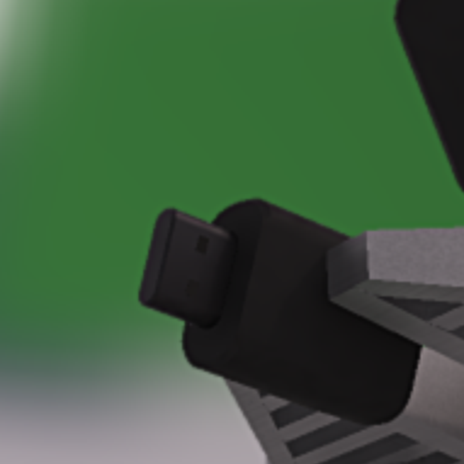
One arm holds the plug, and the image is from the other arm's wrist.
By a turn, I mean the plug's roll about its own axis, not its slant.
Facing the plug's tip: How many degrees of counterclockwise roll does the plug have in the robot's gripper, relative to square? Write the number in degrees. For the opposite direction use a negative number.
-19

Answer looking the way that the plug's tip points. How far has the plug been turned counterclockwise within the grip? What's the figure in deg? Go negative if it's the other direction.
19

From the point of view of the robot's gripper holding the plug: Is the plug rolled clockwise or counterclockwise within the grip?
counterclockwise

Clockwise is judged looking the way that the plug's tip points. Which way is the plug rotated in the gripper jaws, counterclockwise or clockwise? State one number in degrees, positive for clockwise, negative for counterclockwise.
-19
